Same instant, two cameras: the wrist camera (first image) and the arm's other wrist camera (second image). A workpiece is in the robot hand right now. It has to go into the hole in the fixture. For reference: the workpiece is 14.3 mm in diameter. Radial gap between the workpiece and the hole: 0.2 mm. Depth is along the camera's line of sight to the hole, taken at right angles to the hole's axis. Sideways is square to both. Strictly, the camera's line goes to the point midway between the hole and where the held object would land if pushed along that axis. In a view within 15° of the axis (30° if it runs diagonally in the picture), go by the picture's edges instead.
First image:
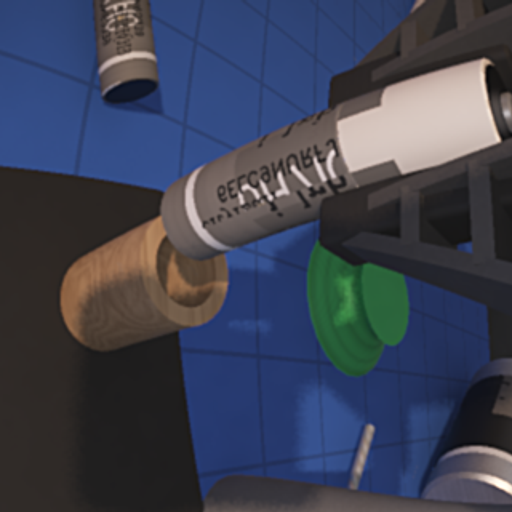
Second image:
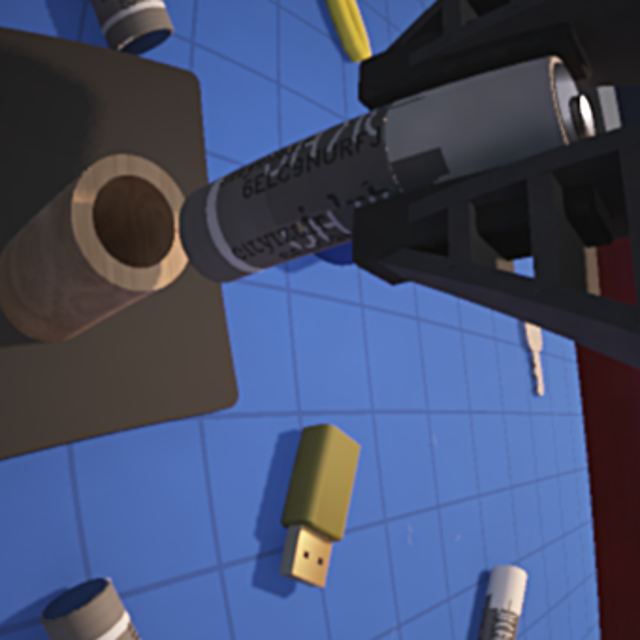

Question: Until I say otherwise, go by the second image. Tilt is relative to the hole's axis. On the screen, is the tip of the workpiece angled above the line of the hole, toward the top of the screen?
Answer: Yes

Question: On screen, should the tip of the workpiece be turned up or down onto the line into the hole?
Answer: down

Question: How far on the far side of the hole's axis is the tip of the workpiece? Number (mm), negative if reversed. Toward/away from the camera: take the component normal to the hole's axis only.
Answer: 3

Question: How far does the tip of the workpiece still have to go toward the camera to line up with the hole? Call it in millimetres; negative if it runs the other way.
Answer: 3

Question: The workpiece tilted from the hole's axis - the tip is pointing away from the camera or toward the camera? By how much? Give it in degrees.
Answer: 1° toward

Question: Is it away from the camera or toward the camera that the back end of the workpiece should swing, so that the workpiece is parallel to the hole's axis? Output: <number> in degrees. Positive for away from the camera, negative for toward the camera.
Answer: -1
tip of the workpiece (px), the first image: x=193, y=219
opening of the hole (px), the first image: x=187, y=267
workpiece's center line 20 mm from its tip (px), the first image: x=292, y=176
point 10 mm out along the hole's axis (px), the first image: x=227, y=253
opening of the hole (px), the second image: x=135, y=220
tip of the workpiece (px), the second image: x=215, y=235
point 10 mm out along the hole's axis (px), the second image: x=178, y=193
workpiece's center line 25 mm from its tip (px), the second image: x=365, y=176
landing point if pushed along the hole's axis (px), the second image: x=175, y=256
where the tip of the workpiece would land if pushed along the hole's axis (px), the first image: x=157, y=235

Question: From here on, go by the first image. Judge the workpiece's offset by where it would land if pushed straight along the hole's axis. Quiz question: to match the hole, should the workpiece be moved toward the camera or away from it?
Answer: Away from it

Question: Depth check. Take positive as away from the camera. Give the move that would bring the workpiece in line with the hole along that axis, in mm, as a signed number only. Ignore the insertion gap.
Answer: +4

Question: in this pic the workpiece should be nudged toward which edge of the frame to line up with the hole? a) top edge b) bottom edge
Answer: b
